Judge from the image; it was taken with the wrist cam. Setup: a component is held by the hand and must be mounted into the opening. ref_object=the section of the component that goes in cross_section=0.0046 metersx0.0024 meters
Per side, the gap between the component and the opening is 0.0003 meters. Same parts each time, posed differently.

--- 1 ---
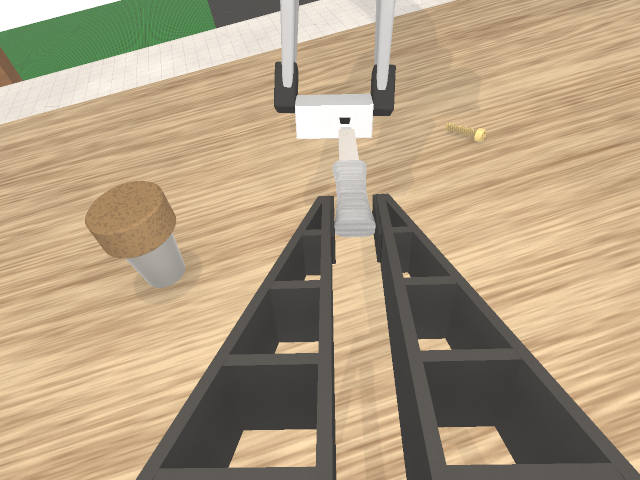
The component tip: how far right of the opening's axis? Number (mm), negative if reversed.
0

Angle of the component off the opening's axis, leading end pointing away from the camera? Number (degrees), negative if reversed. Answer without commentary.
0

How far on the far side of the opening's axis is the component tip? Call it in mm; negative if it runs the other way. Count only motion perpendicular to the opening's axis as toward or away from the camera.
0
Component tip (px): (345, 128)

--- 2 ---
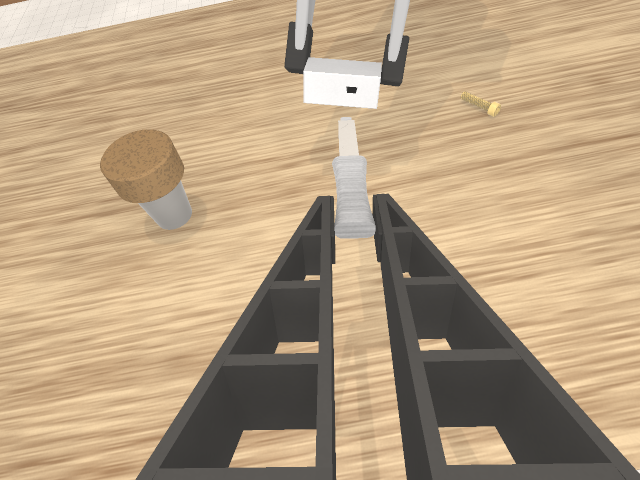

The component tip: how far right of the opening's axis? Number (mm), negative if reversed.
-1

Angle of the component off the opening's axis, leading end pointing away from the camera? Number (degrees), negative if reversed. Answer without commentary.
6

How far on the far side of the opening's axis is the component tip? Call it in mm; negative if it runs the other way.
3
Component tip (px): (345, 118)
